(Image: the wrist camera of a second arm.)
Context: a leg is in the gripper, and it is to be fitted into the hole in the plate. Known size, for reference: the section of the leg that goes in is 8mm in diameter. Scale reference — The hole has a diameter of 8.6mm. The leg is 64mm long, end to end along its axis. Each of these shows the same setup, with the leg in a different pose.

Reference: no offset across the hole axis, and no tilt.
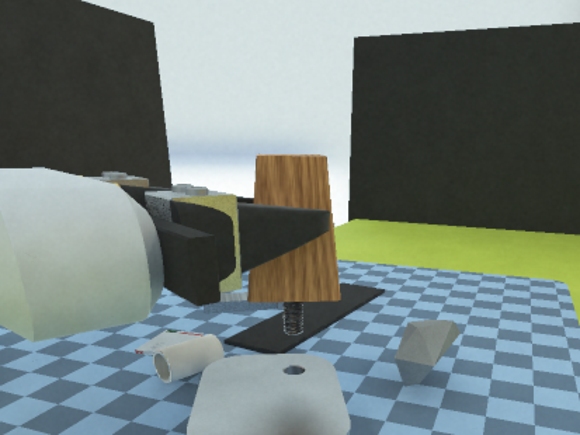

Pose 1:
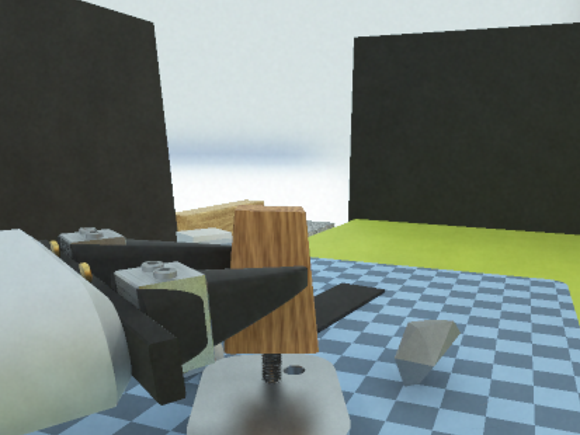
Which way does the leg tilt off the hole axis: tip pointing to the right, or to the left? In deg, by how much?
2° left
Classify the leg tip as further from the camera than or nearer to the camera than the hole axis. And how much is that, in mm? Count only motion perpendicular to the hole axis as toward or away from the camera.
9.8 mm nearer
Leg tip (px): (271, 379)
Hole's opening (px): (294, 370)

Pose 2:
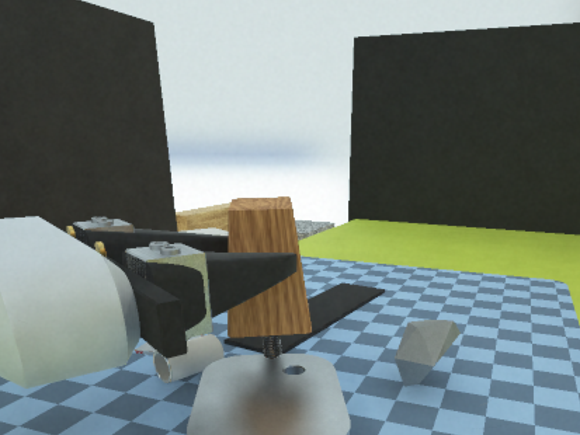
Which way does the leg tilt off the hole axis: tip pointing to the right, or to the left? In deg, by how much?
2° right
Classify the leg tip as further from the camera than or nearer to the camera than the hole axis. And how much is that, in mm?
15.1 mm further
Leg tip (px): (272, 354)
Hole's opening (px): (294, 370)

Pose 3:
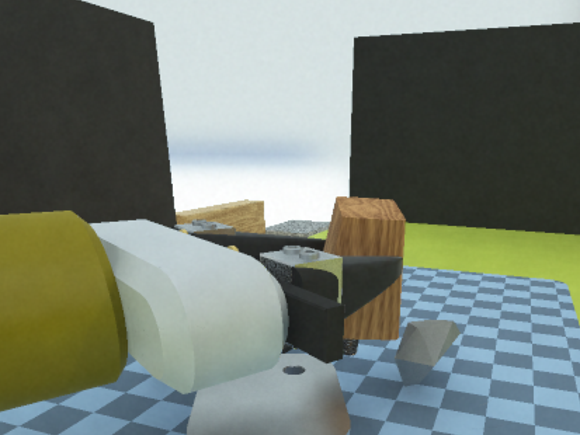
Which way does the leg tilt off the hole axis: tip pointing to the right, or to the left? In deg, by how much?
5° left
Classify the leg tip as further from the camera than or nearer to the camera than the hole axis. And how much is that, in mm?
18.1 mm further
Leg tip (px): (348, 351)
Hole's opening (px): (294, 370)

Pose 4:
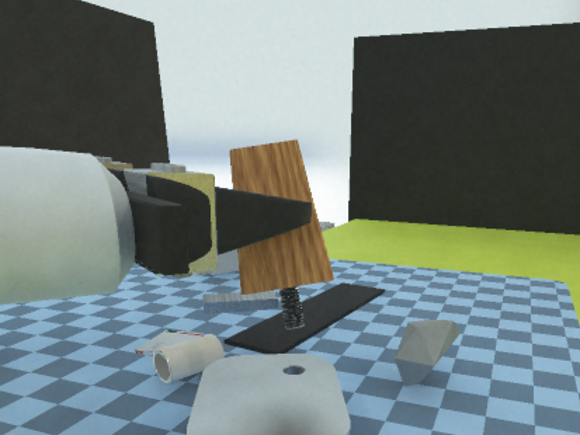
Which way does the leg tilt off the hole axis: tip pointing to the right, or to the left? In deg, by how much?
9° right
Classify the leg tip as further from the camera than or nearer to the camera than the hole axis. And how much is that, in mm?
2.4 mm nearer
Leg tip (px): (295, 326)
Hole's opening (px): (294, 370)
